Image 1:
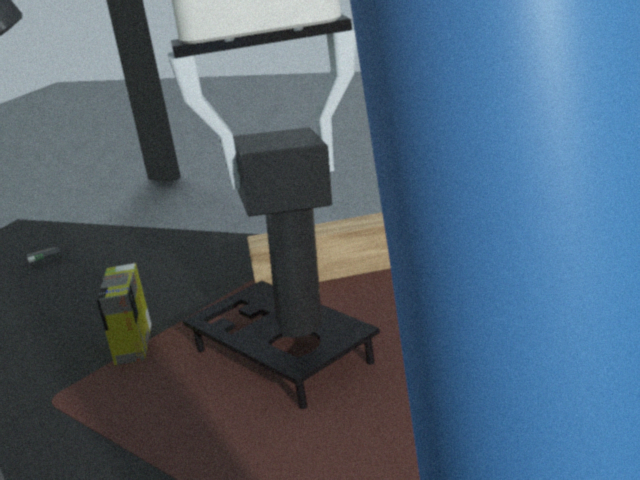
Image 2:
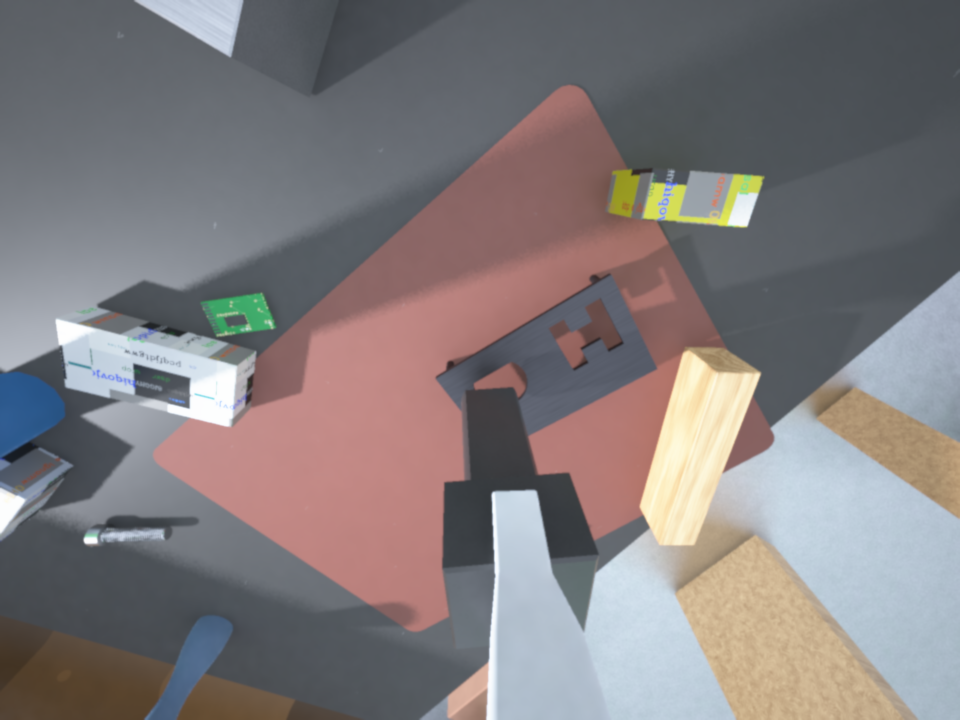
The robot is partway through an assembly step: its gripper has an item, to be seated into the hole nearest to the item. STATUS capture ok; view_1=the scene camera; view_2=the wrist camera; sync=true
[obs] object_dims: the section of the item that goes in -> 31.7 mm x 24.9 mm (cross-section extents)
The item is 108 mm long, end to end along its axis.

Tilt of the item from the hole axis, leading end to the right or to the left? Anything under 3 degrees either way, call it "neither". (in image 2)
neither

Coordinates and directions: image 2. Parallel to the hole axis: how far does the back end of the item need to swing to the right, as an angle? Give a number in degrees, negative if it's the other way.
-2.1

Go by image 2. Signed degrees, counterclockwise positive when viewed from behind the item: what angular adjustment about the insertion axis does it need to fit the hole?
+30.3

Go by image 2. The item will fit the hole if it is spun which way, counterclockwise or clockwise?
counterclockwise

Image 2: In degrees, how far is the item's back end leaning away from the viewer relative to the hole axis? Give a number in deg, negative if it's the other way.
+4.3

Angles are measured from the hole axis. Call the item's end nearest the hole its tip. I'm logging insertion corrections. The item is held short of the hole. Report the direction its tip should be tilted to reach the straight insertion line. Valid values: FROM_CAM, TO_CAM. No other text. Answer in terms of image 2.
FROM_CAM
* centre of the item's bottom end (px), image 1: (294, 324)
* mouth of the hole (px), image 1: (293, 343)
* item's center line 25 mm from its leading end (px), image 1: (291, 284)
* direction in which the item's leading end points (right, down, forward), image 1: [0.07, 0.94, 0.35]
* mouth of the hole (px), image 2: (500, 384)
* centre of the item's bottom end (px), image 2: (489, 402)
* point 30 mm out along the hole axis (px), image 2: (504, 412)
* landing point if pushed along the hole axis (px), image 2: (488, 387)
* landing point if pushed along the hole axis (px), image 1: (298, 348)
